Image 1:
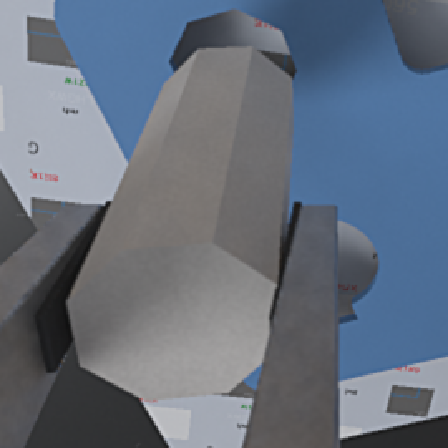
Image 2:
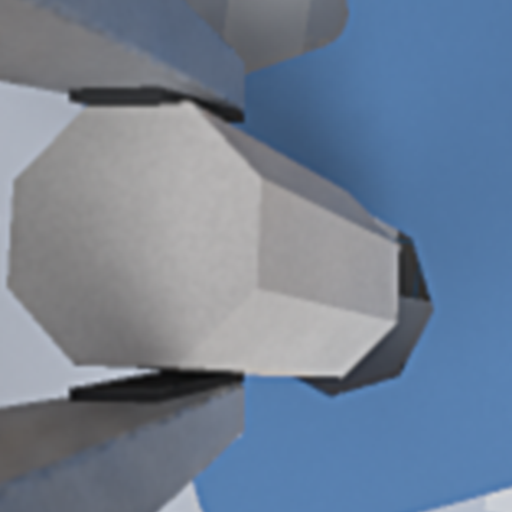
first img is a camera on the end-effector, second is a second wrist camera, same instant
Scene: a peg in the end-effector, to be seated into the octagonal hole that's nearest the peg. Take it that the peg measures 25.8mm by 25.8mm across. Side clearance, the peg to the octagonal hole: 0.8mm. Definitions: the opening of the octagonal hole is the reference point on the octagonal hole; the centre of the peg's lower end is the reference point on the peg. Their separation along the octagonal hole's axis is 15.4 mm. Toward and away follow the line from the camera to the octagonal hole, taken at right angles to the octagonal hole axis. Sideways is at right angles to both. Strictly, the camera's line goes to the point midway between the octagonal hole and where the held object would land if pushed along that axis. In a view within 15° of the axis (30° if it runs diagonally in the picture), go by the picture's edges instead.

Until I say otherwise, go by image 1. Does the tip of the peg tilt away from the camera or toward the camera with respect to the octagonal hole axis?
Away

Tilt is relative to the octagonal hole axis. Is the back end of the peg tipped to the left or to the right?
right

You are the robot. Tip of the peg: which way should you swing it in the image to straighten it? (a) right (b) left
a
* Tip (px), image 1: (230, 103)
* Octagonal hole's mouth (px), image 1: (233, 67)
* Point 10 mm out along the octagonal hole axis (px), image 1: (223, 89)
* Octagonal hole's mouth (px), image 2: (338, 300)
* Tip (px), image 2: (307, 283)
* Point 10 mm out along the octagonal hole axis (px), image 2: (318, 302)
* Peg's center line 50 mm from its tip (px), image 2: (150, 238)
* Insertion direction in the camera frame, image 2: [0.17, 0.00, 0.98]
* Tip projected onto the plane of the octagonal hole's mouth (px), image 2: (339, 282)
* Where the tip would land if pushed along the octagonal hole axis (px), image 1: (245, 67)

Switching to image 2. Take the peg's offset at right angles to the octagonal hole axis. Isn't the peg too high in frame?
Yes

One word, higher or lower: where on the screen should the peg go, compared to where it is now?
lower
